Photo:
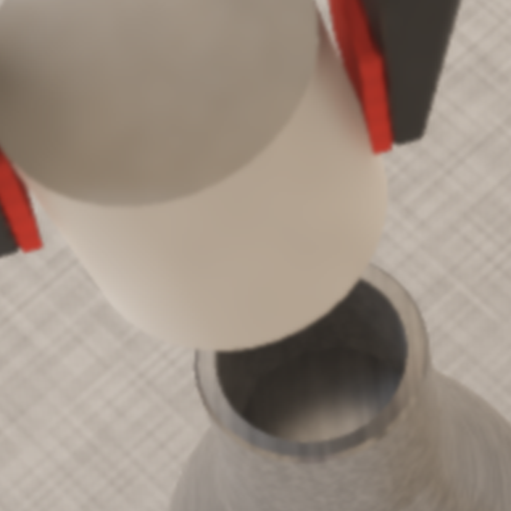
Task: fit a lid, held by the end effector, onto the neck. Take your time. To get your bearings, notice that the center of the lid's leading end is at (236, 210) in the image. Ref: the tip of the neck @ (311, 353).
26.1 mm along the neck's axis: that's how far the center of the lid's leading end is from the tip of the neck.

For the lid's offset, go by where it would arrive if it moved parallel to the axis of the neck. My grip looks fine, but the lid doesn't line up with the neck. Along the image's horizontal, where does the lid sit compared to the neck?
To the left of it.

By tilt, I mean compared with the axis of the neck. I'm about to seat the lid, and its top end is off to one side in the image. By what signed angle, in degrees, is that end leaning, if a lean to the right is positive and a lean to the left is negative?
-6.9°

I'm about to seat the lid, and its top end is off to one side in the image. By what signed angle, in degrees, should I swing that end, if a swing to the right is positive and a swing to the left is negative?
6.9°
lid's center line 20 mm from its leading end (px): (166, 85)
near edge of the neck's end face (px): (338, 452)
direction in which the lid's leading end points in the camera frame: [0.14, 0.41, 0.90]
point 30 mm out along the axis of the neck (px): (269, 187)
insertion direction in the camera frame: [0.02, 0.44, 0.90]
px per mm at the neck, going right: 11.3
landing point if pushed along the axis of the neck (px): (276, 352)
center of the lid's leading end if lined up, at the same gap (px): (275, 211)
